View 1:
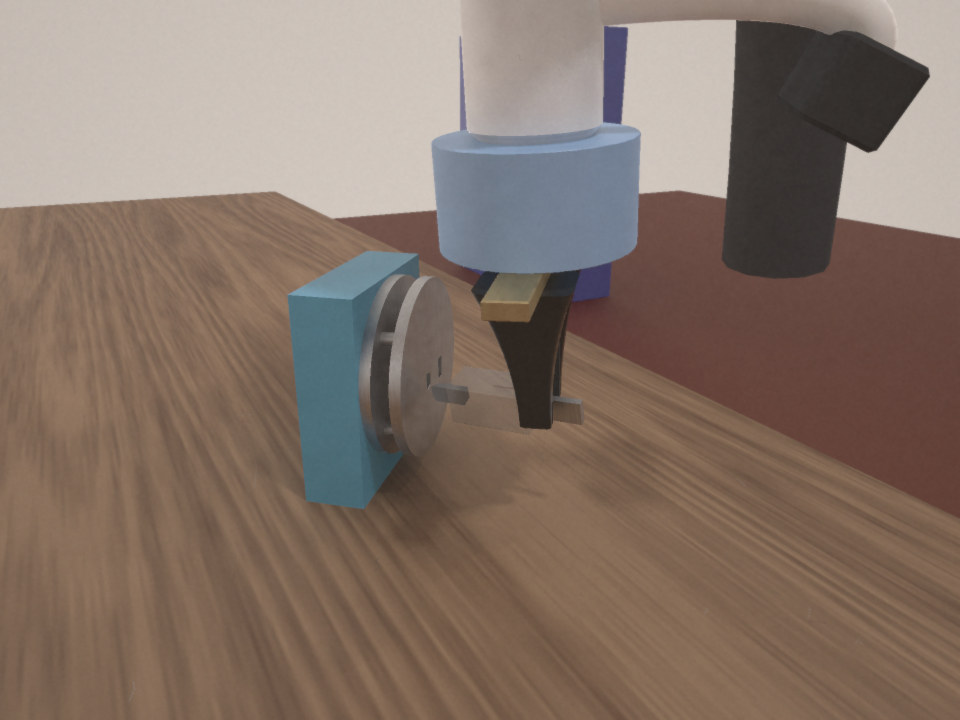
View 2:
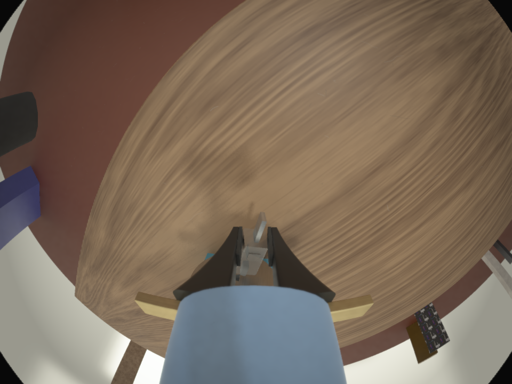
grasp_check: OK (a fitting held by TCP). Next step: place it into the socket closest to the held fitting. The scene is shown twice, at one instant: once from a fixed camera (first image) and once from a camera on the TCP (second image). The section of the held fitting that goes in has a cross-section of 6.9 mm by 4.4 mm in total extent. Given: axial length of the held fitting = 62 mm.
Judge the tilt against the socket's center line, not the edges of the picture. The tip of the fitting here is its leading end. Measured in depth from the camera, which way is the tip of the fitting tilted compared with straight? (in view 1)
Away from the camera
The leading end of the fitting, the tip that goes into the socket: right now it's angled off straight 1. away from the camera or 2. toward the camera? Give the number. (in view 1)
1
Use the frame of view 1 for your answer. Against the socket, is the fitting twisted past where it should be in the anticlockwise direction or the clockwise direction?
anticlockwise
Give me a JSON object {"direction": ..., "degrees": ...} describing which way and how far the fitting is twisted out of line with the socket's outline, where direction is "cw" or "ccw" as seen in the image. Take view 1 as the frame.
{"direction": "ccw", "degrees": 12}
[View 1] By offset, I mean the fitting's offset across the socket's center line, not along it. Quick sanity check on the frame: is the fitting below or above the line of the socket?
Below
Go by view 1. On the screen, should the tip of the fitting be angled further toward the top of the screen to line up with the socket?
No
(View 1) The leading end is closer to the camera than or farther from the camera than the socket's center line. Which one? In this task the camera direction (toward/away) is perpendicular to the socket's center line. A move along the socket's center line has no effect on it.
closer
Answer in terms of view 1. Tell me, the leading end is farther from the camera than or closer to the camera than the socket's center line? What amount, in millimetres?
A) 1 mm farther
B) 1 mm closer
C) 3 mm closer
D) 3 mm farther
C
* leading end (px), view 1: [434, 390]
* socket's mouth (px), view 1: [428, 380]
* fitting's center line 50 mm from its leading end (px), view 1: [550, 407]
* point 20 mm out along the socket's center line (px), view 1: [476, 385]
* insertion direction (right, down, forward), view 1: [-0.97, -0.09, 0.21]
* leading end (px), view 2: [242, 273]
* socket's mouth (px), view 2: [236, 277]
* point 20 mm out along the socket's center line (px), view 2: [235, 261]
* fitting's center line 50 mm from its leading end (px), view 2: [258, 230]
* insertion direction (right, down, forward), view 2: [-0.02, 0.91, 0.42]
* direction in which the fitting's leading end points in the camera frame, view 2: [-0.26, 0.84, 0.48]
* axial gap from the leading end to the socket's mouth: 4 mm
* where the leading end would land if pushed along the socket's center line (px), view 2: [242, 276]
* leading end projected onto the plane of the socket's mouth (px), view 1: [425, 389]
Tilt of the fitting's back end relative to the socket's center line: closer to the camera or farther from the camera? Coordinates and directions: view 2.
closer
